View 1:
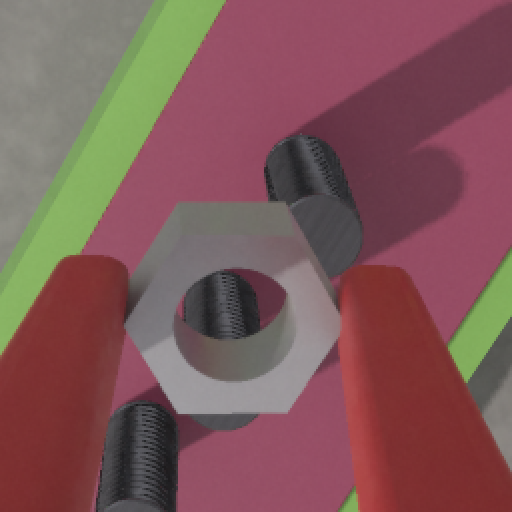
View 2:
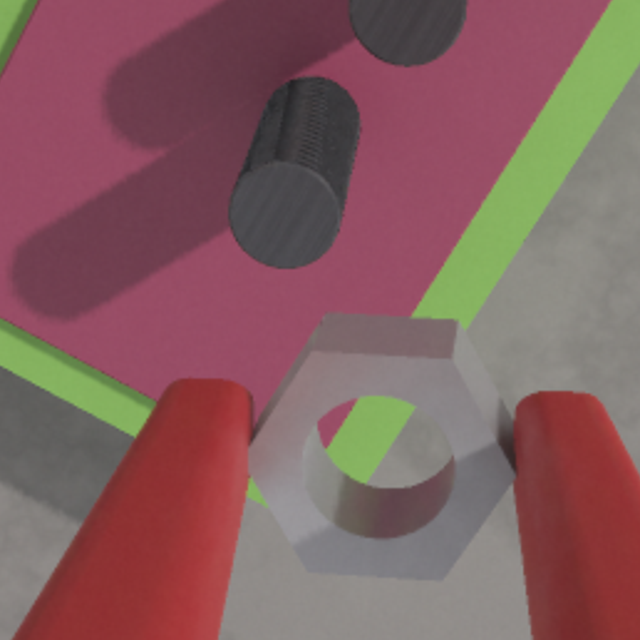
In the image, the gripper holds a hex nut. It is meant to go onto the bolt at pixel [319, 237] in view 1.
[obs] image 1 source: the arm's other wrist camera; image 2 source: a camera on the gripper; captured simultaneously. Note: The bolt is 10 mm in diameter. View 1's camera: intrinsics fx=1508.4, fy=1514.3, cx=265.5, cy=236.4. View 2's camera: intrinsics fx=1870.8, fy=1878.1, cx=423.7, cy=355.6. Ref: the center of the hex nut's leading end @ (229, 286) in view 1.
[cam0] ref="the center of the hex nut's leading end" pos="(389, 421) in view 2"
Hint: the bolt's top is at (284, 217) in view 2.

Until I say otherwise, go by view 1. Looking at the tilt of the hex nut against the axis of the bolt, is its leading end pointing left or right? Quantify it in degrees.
2 degrees left

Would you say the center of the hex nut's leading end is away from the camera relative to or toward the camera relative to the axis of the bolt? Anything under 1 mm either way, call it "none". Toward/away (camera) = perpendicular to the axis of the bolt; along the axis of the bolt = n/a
toward

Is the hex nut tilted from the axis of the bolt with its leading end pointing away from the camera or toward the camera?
toward

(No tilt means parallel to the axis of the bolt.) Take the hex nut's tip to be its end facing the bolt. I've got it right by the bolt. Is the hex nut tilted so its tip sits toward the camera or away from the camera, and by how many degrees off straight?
Tip toward the camera, 4°

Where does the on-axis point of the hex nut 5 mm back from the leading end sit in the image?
(232, 309)

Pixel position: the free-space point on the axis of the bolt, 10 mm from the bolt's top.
(327, 266)

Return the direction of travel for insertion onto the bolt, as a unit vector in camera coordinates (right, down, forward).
[-0.04, -0.29, 0.96]

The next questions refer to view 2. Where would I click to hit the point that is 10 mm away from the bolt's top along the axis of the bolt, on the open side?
(271, 257)

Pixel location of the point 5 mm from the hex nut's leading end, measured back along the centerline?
(382, 448)

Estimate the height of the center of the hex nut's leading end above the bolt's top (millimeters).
30.1

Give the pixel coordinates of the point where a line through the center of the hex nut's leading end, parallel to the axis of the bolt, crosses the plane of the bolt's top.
(405, 272)

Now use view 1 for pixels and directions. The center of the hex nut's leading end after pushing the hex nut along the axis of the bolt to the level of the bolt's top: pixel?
(224, 195)

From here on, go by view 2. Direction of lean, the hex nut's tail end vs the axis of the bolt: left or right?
left
